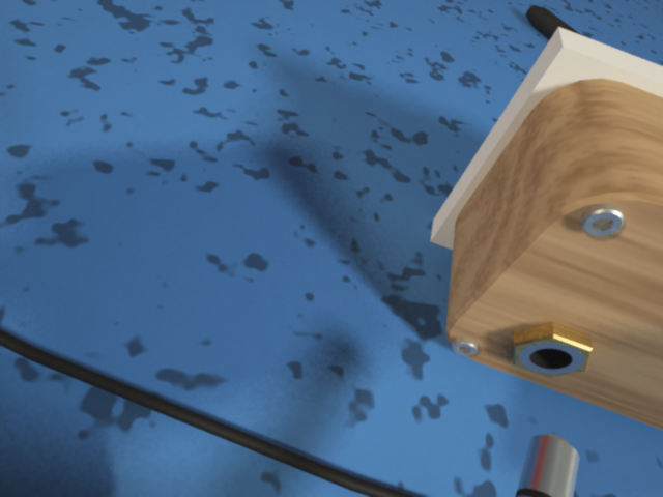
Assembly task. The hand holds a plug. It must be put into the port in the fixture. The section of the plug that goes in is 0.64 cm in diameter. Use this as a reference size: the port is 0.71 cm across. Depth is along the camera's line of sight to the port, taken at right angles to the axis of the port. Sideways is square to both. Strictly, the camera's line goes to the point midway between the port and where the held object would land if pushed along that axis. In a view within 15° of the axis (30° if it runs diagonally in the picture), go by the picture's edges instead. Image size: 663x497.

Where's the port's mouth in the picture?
(550, 358)

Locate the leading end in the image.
(554, 444)

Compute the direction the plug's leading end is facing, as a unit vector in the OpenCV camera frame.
[0.51, -0.60, 0.62]

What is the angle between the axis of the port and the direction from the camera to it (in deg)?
58.3

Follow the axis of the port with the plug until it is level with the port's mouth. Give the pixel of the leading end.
(545, 328)

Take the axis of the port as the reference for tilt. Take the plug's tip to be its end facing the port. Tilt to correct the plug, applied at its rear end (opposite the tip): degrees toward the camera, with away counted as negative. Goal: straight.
-9.6°

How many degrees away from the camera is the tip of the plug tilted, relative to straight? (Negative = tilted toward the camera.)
9.6°

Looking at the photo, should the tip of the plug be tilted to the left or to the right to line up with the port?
To the left.

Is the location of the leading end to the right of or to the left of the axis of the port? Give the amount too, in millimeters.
0 mm

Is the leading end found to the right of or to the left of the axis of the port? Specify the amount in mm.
0 mm

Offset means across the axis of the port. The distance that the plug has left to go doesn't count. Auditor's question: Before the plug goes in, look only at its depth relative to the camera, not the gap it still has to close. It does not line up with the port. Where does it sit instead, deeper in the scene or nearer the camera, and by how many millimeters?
Nearer the camera, 10 mm

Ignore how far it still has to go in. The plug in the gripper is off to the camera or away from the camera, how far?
To the camera, 10 mm.

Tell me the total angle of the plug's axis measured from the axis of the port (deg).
16.3
